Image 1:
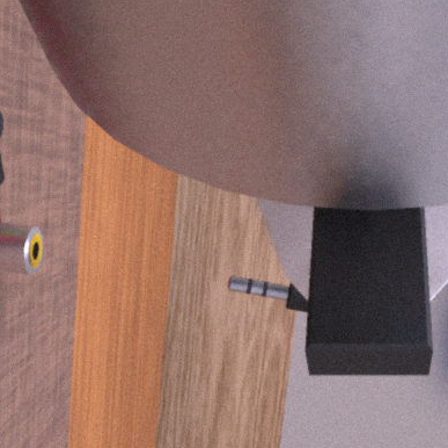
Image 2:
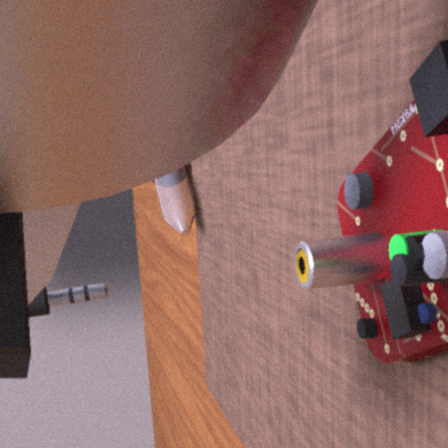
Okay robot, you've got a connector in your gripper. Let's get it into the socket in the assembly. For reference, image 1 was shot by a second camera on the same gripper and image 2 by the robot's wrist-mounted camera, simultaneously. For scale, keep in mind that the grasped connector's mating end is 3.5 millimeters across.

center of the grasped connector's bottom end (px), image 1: (228, 282)
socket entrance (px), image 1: (35, 250)
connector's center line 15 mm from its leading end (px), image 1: (293, 294)
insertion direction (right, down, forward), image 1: [-0.98, -0.11, -0.17]
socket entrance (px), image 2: (302, 265)
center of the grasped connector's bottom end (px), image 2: (107, 290)
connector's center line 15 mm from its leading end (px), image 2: (42, 300)
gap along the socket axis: 40.5 mm
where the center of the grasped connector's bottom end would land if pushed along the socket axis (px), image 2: (298, 269)
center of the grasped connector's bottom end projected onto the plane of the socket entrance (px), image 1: (37, 260)
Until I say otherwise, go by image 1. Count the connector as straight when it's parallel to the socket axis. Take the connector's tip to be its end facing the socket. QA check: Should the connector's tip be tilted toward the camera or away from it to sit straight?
The tip should be tilted 4° away from the camera.
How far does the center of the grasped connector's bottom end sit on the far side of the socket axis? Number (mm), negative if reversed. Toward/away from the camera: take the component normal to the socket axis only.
1.5
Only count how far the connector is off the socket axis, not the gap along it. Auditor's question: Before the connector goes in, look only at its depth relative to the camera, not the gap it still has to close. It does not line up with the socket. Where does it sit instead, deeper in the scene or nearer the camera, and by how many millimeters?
Deeper in the scene, 1.5 mm
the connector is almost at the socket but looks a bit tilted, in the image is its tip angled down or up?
its tip is angled up.
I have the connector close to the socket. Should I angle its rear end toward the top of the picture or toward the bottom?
Top
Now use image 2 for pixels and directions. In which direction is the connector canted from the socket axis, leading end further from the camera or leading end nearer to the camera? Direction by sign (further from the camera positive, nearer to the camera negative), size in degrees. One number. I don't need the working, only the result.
-5
